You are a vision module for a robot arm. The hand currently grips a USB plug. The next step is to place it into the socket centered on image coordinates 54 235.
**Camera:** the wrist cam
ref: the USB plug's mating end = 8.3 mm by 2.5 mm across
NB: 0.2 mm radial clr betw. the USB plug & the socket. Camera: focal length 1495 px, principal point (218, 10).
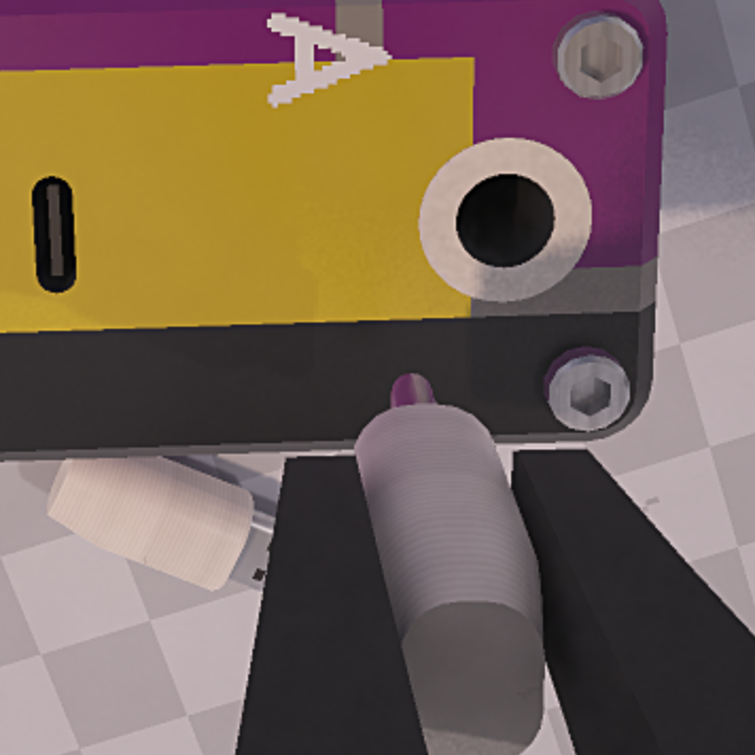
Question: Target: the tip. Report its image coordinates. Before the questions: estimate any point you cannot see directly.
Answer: (411, 434)

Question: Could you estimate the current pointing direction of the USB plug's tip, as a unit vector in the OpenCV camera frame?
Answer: [0.02, -0.15, 0.99]

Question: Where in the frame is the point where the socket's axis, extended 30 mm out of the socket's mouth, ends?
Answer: (3, 457)

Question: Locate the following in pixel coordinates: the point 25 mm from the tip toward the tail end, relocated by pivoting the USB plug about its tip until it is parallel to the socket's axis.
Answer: (489, 698)

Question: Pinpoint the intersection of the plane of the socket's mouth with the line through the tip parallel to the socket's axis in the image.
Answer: (387, 353)

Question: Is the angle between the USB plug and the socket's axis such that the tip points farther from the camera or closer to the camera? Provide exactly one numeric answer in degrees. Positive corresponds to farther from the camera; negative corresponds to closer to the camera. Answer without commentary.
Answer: +5

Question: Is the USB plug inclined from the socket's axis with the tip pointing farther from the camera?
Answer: Yes

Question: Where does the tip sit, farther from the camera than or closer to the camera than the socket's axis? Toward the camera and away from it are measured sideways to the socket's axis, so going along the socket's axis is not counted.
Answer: Farther

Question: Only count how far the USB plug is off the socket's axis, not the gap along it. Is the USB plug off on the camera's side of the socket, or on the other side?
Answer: the other side

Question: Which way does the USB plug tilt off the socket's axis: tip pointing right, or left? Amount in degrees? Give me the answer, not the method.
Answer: Right, 2°
